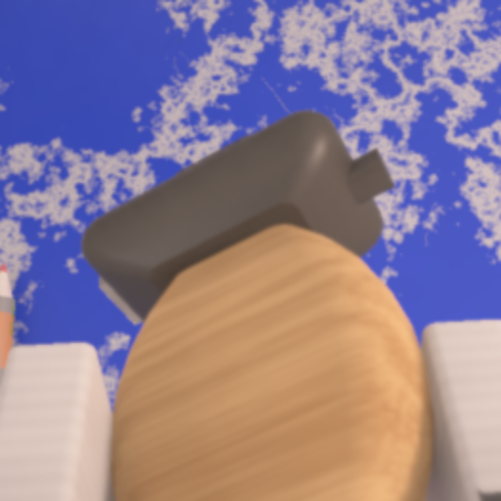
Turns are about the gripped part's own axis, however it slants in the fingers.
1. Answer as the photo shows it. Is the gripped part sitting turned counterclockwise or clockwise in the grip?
counterclockwise
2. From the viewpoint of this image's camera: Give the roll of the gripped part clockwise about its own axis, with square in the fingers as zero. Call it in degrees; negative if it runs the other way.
-26
